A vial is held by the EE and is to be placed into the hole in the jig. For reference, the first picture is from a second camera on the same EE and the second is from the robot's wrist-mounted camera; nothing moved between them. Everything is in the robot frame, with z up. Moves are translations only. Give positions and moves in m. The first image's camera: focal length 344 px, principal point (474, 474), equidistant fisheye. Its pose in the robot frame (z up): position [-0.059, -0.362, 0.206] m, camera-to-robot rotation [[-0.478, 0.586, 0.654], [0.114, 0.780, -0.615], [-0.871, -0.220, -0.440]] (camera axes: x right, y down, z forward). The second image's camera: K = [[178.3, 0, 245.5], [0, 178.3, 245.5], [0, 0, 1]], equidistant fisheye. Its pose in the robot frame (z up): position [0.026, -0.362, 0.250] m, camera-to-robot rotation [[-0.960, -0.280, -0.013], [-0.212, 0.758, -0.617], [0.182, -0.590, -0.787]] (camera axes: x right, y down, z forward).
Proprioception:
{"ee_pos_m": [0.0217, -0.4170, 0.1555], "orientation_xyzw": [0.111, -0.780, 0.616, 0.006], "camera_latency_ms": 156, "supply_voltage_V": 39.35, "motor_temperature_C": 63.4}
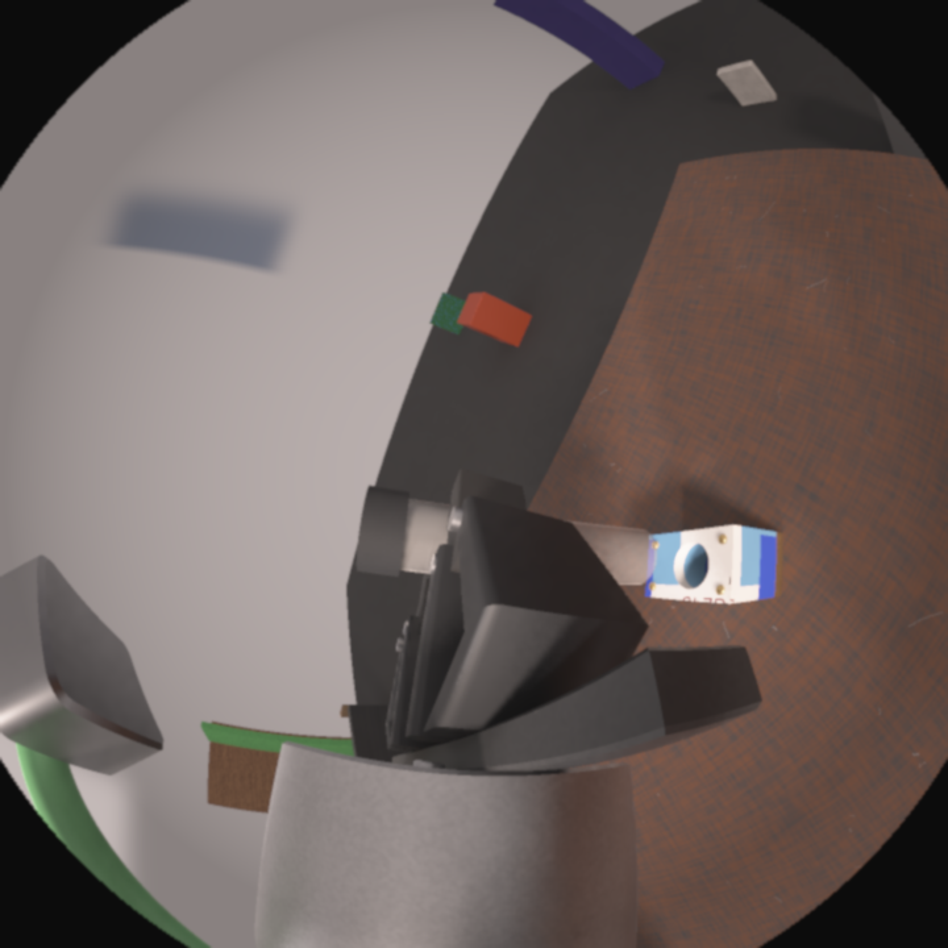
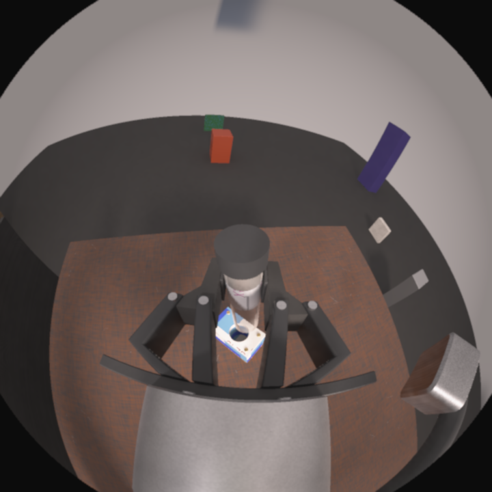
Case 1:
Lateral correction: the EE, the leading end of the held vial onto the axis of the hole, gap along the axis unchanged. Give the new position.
[0.0299, -0.4188, 0.1535]
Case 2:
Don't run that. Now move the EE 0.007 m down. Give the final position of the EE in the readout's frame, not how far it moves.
[0.0217, -0.4170, 0.1485]
